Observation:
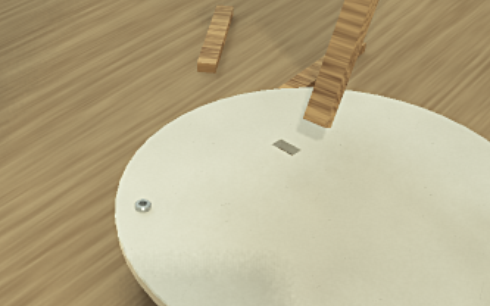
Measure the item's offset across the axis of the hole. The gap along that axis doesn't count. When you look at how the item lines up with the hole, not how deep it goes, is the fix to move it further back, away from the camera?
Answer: Yes

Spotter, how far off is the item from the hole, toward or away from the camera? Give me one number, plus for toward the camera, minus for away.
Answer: +1.5 mm

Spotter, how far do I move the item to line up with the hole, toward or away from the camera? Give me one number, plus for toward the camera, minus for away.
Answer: -1.5 mm

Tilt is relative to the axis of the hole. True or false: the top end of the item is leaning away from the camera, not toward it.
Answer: True

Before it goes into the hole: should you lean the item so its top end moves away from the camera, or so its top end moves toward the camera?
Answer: toward

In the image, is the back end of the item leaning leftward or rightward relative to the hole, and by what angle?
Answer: Rightward, 12°

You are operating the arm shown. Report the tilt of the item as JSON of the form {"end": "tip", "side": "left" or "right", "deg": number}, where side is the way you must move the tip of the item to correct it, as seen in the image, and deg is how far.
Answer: {"end": "tip", "side": "right", "deg": 12}

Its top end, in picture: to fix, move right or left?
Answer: left

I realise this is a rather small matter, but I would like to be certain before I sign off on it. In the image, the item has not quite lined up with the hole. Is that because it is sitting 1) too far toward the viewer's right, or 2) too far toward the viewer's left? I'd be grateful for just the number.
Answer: 1
